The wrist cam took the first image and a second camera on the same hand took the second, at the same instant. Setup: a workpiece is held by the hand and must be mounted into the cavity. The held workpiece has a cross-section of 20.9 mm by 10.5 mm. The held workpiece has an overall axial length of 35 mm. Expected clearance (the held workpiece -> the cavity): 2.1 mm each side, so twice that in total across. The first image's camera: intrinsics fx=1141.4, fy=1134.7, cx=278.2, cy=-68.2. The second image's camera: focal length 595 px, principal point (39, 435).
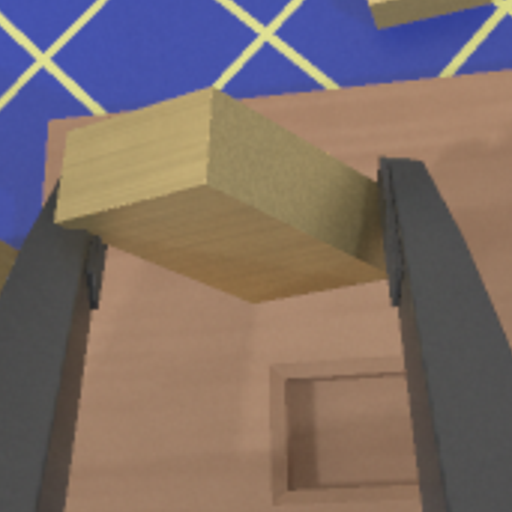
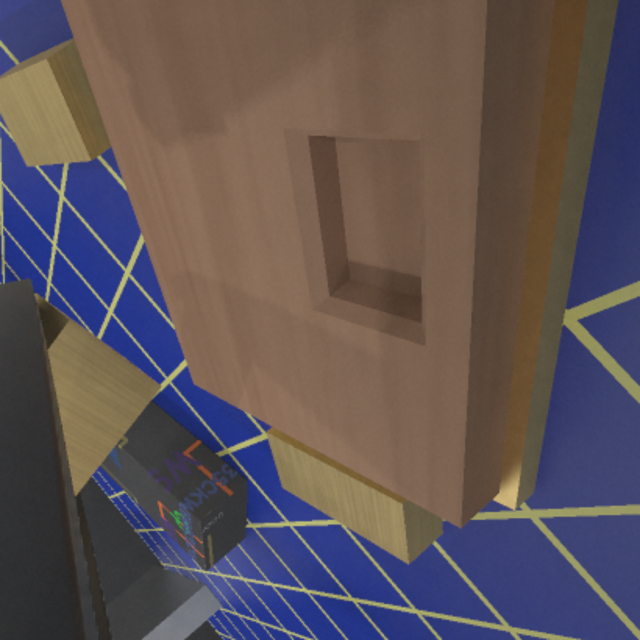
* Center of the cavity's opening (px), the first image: (371, 427)
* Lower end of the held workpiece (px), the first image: (322, 249)
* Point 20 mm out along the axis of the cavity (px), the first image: (347, 410)
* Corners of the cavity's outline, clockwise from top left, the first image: (281, 377), (456, 365), (468, 481), (284, 490)
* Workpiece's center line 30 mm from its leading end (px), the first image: (160, 170)
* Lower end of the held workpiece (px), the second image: (100, 341)
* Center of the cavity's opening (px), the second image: (356, 239)
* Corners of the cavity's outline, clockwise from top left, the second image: (297, 143), (407, 150), (412, 331), (320, 303)
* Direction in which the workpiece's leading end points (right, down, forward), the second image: [0.59, -0.78, -0.20]
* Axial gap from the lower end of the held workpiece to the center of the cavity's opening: 31.1 mm
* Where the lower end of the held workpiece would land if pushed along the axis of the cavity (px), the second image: (256, 221)
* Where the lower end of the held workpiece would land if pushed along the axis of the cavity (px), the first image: (361, 299)

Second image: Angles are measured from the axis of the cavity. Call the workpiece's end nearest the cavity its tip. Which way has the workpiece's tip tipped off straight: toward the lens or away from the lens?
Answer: Toward the lens, by 20°.

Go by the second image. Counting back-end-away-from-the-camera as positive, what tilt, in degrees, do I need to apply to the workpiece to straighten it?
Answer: -20 degrees

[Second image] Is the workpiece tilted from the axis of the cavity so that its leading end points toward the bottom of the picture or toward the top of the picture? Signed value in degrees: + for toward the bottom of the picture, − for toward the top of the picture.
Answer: -15

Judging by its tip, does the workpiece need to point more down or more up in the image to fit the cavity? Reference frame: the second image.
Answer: down

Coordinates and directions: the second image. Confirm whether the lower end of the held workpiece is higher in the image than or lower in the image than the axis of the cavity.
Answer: Higher

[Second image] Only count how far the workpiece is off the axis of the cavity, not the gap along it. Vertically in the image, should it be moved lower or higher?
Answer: Lower

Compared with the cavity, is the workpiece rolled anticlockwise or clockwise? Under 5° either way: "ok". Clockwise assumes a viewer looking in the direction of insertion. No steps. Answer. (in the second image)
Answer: ok

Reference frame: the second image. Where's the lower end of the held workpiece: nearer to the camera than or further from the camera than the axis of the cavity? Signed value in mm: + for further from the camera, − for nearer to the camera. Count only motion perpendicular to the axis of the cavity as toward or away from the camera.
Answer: 13.7

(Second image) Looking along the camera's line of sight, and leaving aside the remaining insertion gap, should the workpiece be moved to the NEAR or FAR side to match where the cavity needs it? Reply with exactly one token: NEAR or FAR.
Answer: NEAR

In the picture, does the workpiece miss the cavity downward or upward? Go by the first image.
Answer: It misses upward in the picture.
